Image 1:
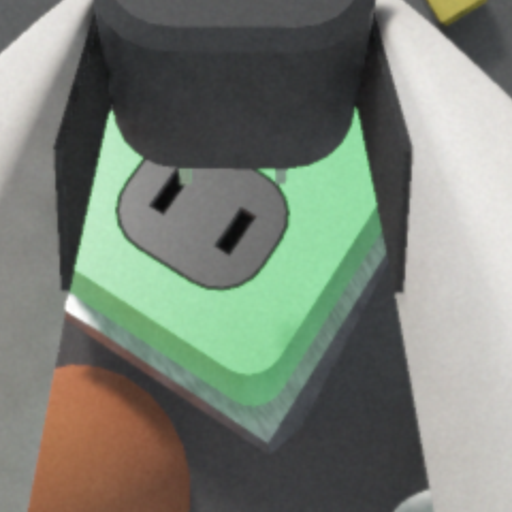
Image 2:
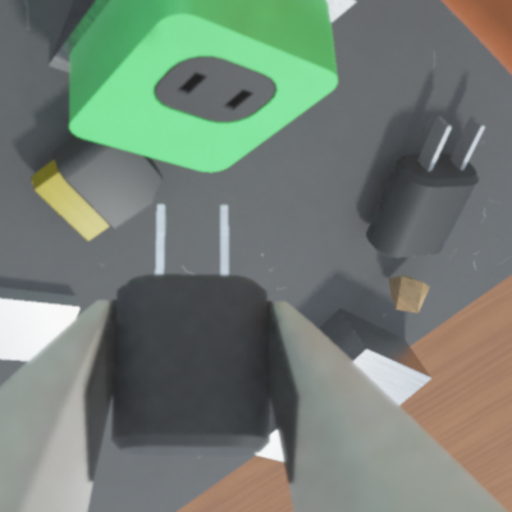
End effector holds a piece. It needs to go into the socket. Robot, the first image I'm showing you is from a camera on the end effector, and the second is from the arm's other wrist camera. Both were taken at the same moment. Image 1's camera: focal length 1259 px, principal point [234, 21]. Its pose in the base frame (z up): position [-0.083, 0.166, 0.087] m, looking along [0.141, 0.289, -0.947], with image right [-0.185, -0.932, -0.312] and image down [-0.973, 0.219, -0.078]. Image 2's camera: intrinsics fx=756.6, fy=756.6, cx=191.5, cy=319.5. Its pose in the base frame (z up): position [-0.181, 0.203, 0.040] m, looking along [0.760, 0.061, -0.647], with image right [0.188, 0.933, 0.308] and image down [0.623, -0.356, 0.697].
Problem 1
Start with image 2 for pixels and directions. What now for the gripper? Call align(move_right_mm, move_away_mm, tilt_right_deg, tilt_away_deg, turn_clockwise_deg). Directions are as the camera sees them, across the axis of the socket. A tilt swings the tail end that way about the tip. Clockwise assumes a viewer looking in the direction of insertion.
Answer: align(6.3, 6.3, 3, 0, 33)
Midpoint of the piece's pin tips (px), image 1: [233, 164]
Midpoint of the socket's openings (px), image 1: [202, 210]
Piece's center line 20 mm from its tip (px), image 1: [233, 97]
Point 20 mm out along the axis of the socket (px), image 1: [192, 159]
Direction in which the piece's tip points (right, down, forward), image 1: [0.00, 0.51, 0.86]
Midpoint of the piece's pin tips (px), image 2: [192, 210]
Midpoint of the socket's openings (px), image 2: [215, 92]
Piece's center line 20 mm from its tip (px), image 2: [191, 302]
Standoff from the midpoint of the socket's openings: 32 mm
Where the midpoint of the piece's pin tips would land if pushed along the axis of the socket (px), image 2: [186, 77]
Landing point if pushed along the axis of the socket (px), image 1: [243, 246]
